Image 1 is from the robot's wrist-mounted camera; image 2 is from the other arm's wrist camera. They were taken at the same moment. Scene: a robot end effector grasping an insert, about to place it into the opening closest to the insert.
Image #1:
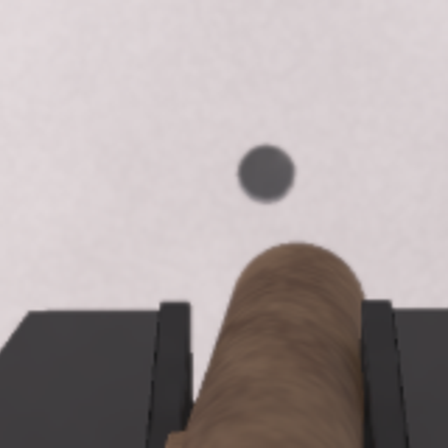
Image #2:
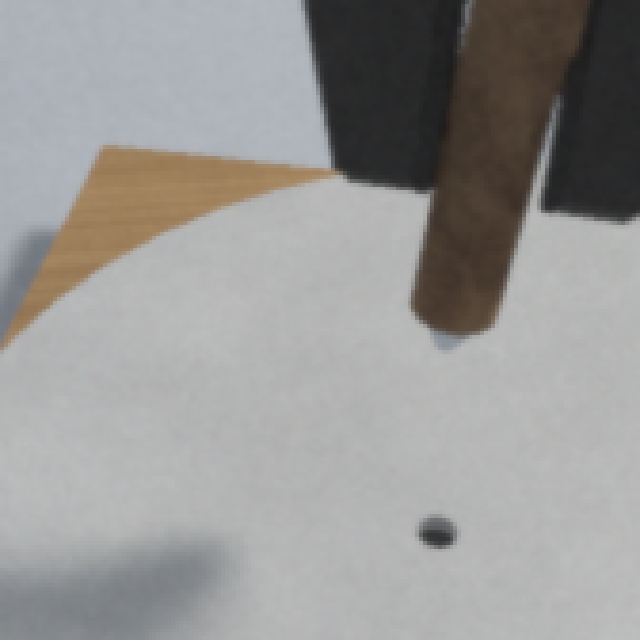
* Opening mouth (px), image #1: (266, 174)
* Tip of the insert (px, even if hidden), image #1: (302, 291)
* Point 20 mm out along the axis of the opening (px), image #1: (265, 232)
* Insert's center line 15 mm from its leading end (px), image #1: (289, 362)
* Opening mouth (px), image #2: (437, 531)
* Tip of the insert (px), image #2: (445, 346)
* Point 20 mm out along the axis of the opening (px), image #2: (459, 399)
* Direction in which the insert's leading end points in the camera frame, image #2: [-0.09, 0.66, 0.74]
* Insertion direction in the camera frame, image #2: [-0.03, 0.67, 0.74]
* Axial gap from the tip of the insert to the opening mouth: 24 mm
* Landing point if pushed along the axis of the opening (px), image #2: (420, 509)
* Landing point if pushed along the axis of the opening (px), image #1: (296, 211)

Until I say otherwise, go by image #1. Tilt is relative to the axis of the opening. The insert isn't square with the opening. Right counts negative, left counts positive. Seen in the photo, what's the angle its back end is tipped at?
4°

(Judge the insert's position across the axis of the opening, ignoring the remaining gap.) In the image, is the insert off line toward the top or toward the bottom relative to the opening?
Toward the bottom
